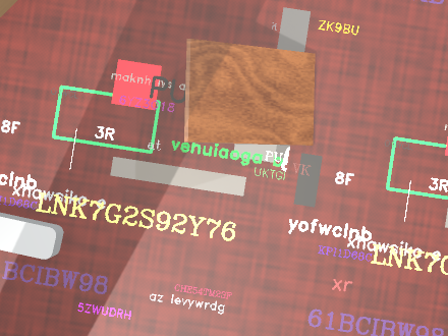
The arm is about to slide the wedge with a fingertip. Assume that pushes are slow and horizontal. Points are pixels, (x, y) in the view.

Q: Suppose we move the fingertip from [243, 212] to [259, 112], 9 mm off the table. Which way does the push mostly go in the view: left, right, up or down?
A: up

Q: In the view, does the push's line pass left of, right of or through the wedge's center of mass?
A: Right of it

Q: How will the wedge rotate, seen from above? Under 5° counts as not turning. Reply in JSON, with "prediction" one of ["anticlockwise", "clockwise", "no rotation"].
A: {"prediction": "anticlockwise"}
